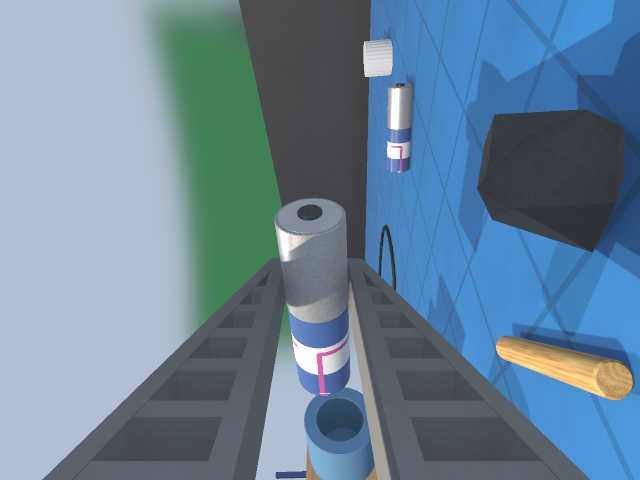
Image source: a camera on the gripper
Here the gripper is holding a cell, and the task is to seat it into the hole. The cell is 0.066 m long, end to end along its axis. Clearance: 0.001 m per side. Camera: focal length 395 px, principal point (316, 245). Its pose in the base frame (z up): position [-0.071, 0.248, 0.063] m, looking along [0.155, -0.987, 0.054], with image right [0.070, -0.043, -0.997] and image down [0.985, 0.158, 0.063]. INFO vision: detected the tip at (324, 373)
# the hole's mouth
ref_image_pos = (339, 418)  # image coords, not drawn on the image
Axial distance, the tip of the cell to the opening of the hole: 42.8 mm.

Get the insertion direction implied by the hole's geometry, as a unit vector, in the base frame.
[0.89, -0.45, 0.00]

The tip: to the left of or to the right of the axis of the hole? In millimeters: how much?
4.3 mm left

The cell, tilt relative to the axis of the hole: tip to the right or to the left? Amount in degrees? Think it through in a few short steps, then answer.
Tip at (324, 373)
50 mm back along its center line: (314, 260)
If it were straight, that would be at (311, 261)
The difference has a component of 2.8 px to the right
At about 3.61 px/mm, that's 2.8 / 3.61 = 0.8 mm
Its back end leans asin(0.8 / 50) = 1° that way, so its tip points to the left
Answer: 1° left

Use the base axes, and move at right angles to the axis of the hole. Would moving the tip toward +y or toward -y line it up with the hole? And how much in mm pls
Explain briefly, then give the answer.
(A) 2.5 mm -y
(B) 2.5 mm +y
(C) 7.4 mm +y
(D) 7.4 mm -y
Move to the right ≈ 4.3 mm, along [-0.03, -0.06, -1.00]
Move away from the viewer ≈ 8.0 mm, along [-0.45, -0.89, 0.06]
y: 4.3 × -0.06 + 8.0 × -0.89 = -7.4 mm
Answer: D

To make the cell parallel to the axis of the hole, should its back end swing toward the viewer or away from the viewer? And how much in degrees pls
0°

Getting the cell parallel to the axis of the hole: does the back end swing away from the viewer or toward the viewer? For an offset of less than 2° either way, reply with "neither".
neither

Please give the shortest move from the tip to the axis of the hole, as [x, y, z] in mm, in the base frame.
[-3.7, -7.4, -3.8]

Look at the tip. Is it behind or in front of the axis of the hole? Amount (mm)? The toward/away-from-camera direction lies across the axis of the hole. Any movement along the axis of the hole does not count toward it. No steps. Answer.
8.0 mm in front

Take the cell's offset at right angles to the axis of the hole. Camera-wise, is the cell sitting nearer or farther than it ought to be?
nearer
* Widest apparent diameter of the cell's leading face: 52 px
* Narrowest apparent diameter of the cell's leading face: 44 px
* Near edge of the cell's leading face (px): (326, 396)
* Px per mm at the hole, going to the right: 2.3
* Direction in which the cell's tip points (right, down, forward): [0.07, 0.81, 0.58]
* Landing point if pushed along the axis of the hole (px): (331, 437)
